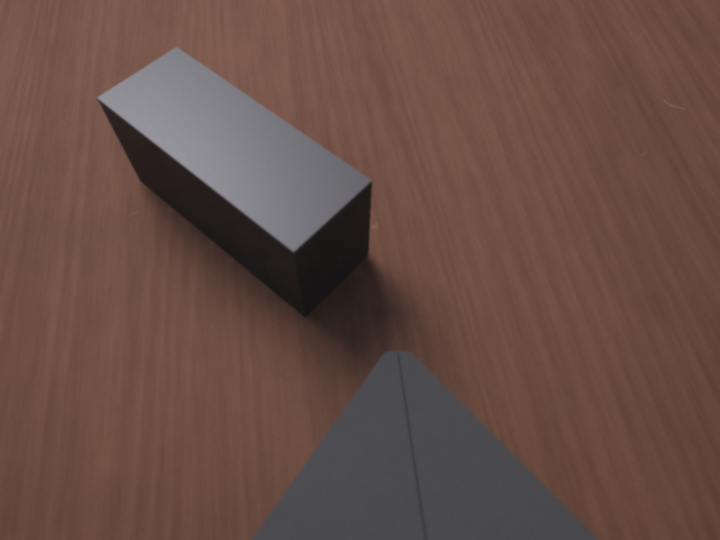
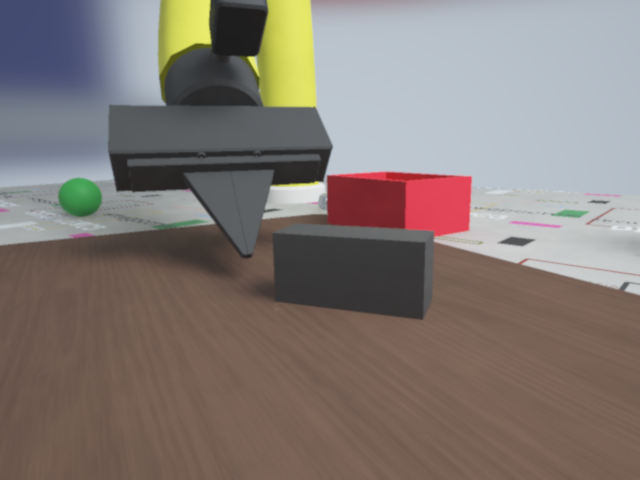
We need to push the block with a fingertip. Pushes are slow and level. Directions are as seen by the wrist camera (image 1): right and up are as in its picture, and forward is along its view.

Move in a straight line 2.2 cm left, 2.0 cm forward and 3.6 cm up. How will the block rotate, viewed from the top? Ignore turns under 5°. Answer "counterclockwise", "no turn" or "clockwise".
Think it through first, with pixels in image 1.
The push goes from (397, 358) to (309, 211).
In image 1, it goes mostly up.
The center of mass is at (240, 181). Projected to the push's height, it's at (241, 186).
The push's line passes right of the center of mass.
Pushing up, right of the center of mass, turns it counterclockwise.
Answer: counterclockwise

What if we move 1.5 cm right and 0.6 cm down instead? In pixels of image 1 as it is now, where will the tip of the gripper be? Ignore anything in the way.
(463, 386)

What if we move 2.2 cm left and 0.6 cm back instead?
(300, 362)

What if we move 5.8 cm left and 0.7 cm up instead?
(147, 329)
